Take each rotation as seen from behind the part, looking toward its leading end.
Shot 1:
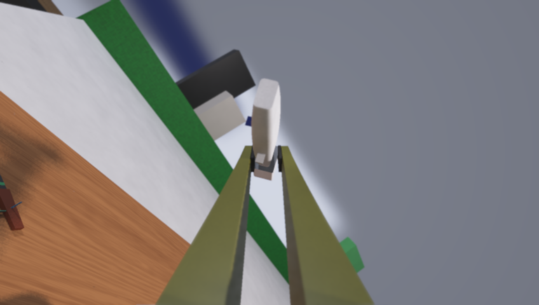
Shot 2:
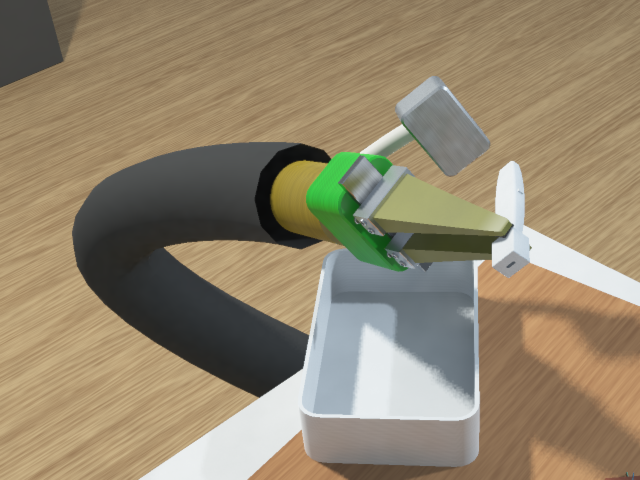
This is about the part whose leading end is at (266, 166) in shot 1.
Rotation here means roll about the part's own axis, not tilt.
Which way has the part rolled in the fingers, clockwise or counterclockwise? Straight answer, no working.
clockwise
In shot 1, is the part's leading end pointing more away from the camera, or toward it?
away
